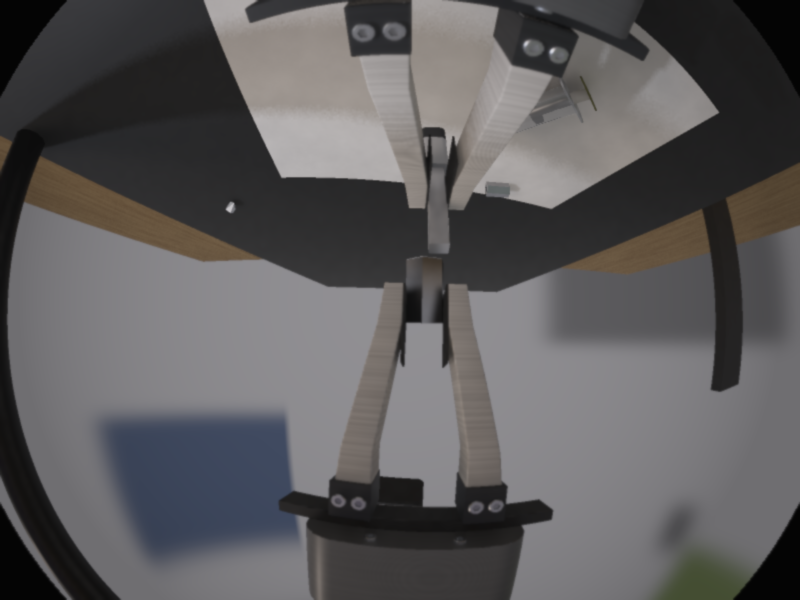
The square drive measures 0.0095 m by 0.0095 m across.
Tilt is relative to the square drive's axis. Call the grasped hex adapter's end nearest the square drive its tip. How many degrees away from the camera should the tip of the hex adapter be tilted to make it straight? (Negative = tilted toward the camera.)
14°

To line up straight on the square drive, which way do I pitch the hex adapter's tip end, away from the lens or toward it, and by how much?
Away from the lens, 14°

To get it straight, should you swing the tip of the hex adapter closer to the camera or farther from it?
farther

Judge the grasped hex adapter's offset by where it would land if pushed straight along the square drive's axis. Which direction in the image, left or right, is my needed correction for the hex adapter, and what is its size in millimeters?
Right, 6.5 mm

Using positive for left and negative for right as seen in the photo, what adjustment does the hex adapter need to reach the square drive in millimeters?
-6.5 mm

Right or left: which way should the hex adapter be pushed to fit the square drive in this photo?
It should be pushed to the right.

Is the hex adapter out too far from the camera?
Yes

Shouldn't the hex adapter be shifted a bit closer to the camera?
Yes
